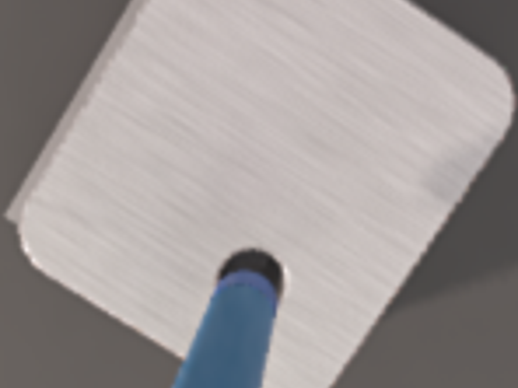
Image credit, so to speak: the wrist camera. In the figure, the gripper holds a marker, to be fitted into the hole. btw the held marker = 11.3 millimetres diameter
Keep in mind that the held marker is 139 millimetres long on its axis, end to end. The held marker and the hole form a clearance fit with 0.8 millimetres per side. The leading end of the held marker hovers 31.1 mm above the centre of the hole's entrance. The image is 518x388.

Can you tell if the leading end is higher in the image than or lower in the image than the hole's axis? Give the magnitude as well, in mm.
2.4 mm higher
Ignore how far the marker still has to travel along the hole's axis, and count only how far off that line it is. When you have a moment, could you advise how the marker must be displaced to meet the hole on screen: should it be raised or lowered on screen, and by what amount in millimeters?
Lowered, 2.4 mm
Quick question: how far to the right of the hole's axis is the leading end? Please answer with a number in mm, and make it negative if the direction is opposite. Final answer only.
-2.8
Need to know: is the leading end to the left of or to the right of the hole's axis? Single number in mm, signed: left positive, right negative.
2.8
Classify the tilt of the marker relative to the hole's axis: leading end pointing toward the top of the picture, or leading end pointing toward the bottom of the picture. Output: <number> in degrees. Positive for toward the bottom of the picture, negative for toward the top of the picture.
0
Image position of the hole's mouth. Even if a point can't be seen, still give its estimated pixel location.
(252, 283)
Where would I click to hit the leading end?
(244, 303)
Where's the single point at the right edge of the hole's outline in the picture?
(286, 283)
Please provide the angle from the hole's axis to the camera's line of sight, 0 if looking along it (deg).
11
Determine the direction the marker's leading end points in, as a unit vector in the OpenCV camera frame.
[0.10, -0.33, 0.94]
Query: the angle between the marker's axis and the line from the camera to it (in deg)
11
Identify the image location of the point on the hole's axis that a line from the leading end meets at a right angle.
(260, 317)
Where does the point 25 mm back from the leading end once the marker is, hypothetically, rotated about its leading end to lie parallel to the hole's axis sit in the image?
(251, 335)
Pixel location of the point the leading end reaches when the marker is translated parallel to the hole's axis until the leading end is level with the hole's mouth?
(237, 270)
